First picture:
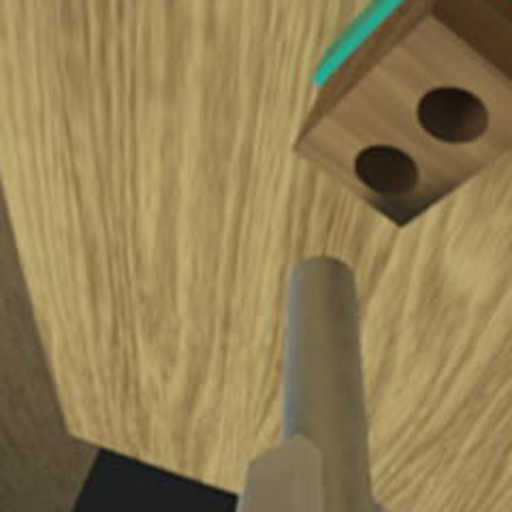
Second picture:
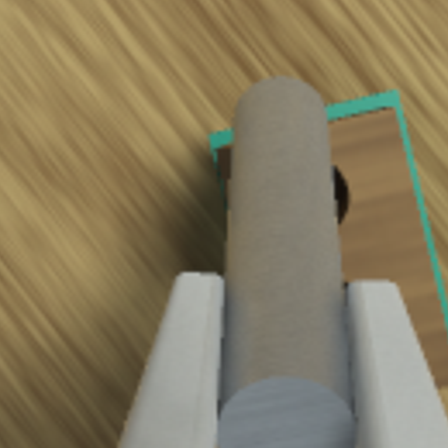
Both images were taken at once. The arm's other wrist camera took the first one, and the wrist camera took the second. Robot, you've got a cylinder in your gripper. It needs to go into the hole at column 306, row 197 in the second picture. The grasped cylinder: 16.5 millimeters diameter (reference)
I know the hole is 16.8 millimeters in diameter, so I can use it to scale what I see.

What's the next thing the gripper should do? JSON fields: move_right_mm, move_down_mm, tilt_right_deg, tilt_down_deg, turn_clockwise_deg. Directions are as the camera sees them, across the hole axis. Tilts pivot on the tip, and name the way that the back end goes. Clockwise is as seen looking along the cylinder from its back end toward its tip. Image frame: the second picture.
{"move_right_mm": 4.6, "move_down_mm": 15.8, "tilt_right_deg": -2, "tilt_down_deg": -23, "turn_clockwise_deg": 0}
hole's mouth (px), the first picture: (386, 170)
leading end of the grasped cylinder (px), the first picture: (322, 284)
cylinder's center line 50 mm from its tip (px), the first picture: (324, 432)
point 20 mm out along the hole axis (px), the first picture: (367, 226)
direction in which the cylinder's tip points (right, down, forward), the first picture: [-0.01, -0.64, 0.77]
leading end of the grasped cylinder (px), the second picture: (280, 119)
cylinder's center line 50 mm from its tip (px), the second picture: (282, 260)
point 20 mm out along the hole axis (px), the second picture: (305, 205)
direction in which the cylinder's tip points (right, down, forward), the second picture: [0.08, -0.44, 0.89]
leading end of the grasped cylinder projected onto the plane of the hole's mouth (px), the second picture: (283, 117)
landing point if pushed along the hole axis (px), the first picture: (351, 203)
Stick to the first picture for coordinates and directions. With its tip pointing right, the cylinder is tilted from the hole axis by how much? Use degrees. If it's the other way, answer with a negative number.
-12
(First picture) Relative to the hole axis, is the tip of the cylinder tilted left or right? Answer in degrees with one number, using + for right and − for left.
-12
